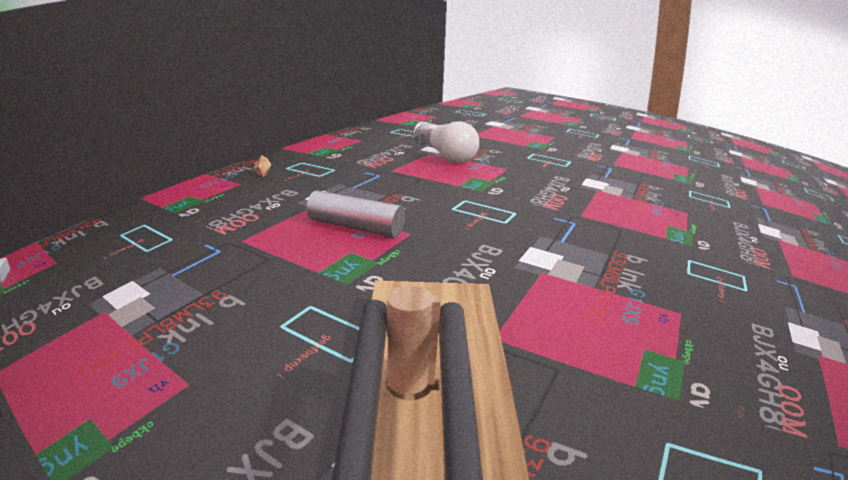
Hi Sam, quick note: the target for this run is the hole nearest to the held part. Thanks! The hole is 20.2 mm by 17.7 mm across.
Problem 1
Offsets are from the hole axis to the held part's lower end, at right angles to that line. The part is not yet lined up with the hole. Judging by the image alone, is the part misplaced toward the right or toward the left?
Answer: Toward the left
